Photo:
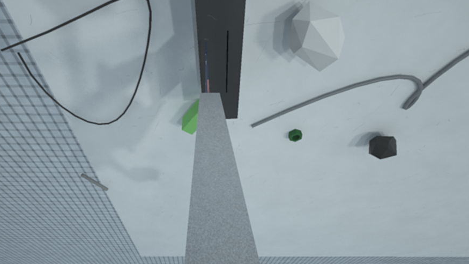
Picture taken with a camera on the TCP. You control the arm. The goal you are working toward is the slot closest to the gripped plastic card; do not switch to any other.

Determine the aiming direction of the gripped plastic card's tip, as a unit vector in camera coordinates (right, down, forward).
[0.00, -0.74, 0.67]
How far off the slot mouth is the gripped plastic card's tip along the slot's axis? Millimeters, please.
10 mm
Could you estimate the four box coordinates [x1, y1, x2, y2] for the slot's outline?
[225, 31, 228, 91]
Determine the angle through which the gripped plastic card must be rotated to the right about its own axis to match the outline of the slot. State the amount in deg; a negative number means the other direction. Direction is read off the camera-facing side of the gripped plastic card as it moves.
-3
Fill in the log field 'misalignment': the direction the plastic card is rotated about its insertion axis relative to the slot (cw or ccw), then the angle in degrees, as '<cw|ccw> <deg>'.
cw 3
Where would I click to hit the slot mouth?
[227, 64]
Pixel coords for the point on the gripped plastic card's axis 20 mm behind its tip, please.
[206, 91]
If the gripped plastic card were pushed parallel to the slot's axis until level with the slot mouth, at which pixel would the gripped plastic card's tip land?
[205, 68]
